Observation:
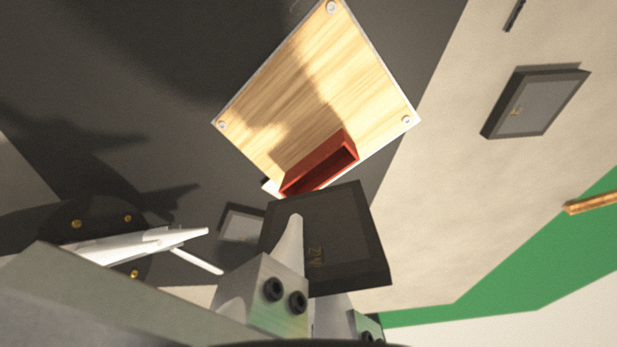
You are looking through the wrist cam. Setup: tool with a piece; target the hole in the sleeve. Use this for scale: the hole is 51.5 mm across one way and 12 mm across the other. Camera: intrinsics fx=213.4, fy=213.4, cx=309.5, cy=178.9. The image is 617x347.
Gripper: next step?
Swing the piece's rear end 5 degrees left and 4 degrees closer to the camera, pivoting on its leading end. Twist it 24 degrees counterclockwise, as seen from its rear end. Then slide it straight in.
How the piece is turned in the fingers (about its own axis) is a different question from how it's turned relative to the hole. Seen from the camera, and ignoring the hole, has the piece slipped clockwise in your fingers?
Yes
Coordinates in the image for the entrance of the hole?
(316, 176)
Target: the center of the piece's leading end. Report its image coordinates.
(314, 197)
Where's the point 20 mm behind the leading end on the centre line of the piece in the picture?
(315, 225)
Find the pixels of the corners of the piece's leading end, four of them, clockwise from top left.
(268, 201), (359, 178), (362, 193), (275, 214)
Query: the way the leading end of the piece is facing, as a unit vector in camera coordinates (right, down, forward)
[0.00, -0.56, 0.83]
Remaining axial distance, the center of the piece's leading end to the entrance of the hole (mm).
23.3 mm
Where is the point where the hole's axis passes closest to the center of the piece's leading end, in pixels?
(314, 197)
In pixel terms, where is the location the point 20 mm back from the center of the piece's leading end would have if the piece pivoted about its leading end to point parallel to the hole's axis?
(312, 222)
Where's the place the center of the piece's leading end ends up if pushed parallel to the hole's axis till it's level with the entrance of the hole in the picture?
(316, 176)
